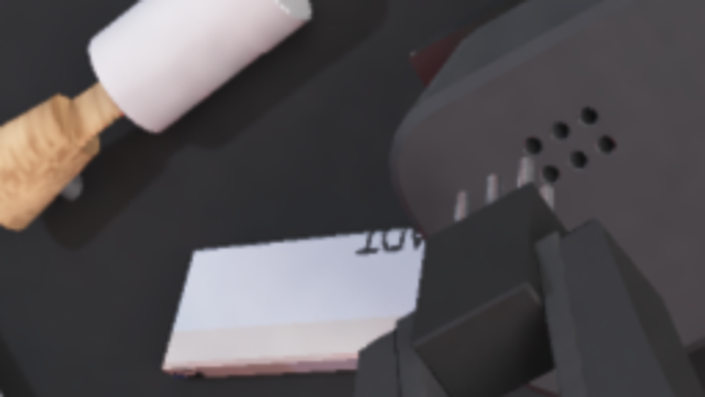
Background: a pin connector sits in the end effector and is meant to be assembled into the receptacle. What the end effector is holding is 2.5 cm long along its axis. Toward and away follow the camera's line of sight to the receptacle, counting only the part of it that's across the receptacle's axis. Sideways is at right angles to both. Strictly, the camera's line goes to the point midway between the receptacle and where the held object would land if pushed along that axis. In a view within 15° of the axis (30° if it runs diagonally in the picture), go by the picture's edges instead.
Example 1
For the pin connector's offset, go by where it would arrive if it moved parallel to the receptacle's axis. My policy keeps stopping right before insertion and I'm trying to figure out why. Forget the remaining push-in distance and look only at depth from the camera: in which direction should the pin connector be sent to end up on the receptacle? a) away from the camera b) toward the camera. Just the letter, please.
a
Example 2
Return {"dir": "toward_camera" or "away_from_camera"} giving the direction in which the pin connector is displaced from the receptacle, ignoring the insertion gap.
{"dir": "toward_camera"}
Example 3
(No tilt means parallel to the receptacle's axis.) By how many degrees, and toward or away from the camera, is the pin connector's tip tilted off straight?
3 degrees, toward the camera.
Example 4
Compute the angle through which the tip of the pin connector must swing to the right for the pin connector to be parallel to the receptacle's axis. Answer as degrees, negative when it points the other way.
12
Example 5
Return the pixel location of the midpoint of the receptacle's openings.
(569, 146)
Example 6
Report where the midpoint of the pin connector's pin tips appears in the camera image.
(505, 195)
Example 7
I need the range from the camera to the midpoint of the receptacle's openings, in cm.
19.5 cm
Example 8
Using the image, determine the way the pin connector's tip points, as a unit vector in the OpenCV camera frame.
[0.10, -0.27, 0.96]
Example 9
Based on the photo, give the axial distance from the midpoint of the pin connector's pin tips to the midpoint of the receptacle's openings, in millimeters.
19.9 mm
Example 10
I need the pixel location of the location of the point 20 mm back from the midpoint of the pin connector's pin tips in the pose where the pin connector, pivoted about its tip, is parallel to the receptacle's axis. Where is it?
(458, 284)
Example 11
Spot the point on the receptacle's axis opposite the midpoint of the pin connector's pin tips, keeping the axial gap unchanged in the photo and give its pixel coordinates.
(534, 219)
